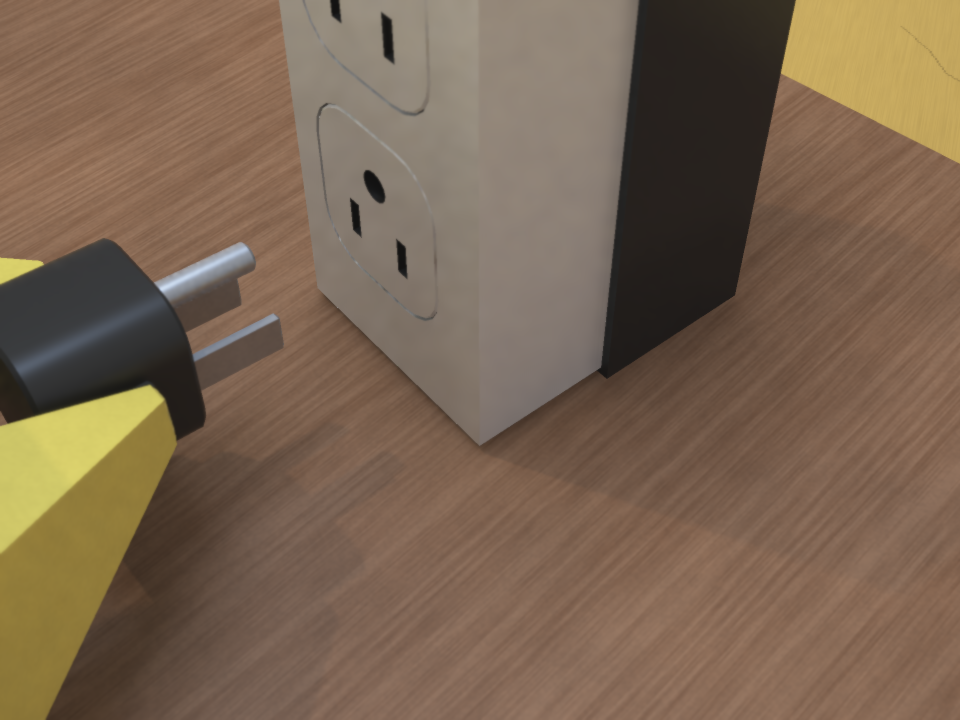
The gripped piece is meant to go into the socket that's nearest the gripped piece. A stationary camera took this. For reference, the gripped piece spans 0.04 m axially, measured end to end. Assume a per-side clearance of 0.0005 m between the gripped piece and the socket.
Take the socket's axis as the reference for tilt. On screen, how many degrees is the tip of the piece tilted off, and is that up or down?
2°, down

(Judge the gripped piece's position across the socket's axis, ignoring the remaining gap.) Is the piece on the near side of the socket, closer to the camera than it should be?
No

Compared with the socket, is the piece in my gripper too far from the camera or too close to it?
It's too far from the camera.

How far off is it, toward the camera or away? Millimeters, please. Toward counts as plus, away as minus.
-3 mm

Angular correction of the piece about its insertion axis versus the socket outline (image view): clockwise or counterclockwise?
clockwise

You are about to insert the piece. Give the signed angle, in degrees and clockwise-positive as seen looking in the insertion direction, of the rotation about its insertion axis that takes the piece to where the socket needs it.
+3°

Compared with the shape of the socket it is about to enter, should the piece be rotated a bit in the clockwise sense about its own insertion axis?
Yes

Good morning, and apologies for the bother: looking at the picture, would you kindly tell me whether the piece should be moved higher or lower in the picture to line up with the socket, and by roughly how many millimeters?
Higher, by 1 mm

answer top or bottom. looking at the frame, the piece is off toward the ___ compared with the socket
bottom
